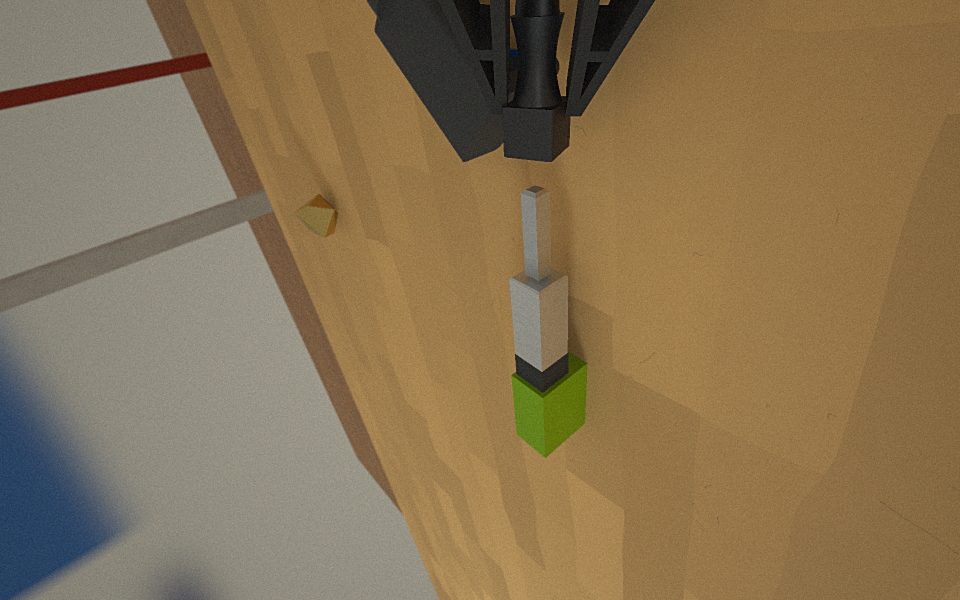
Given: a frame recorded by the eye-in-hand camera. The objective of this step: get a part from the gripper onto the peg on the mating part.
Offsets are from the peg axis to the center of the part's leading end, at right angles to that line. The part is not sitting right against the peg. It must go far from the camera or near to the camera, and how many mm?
Far from the camera, by 3.3 mm.

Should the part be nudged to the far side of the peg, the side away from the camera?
Yes

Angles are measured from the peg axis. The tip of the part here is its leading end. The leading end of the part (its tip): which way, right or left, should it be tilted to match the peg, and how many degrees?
Right, 2°

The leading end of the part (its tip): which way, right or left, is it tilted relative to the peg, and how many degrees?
Left, 2°

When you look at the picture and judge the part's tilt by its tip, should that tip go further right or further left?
The tip should go further right.

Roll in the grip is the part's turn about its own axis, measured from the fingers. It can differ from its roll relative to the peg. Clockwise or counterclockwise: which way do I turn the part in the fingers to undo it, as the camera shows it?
counterclockwise

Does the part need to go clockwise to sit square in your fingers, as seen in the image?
No

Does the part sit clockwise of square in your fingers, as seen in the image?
Yes

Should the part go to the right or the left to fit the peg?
It should go to the left.

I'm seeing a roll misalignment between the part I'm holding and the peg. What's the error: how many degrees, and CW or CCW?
22° CCW

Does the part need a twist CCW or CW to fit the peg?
It needs a 22° twist CW.
